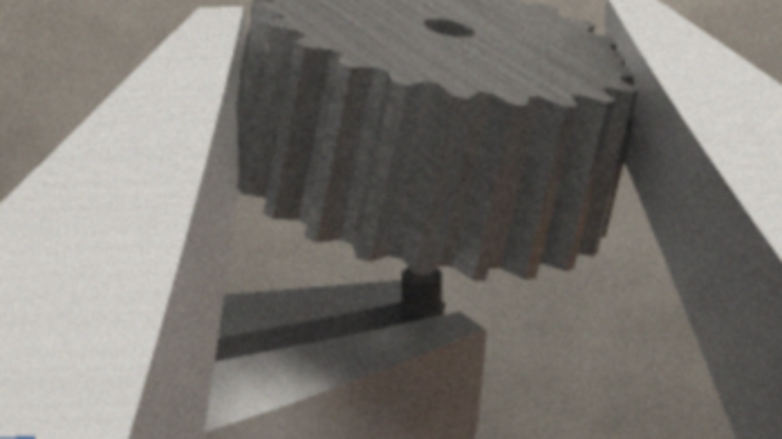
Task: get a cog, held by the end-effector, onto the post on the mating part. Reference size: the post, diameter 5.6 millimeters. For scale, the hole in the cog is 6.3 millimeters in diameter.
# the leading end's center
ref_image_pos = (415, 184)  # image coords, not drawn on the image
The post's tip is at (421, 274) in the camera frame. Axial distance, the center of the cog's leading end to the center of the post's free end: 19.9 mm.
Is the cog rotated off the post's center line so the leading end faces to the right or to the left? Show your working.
Leading end at (415, 184)
20 mm back along its center line: (448, 31)
If it were straight, that would be at (413, 29)
The difference has a component of 34.9 px to the right
At about 8.41 px/mm, that's 34.9 / 8.41 = 4.1 mm
Its tail end leans asin(4.1 / 20) = 12° that way, so its leading end points to the left
Answer: left
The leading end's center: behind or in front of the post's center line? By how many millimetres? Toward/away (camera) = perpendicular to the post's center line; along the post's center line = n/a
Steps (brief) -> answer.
Leading end at (415, 184), post at (421, 274)
Gap along the axis ≈ 19.9 mm
Pushed straight on, it lands at (417, 330)
Its miss has a component of 55.9 px toward the viewer
Scale that way ≈ 3.82 px/mm
Offset = 55.9 / 3.82 = 14.6 mm
Answer: 14.6 mm in front
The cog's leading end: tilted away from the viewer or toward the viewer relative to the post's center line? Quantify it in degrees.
1° toward
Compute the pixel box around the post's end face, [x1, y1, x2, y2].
[401, 264, 442, 284]
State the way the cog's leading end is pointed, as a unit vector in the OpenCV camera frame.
[-0.19, 0.95, 0.24]
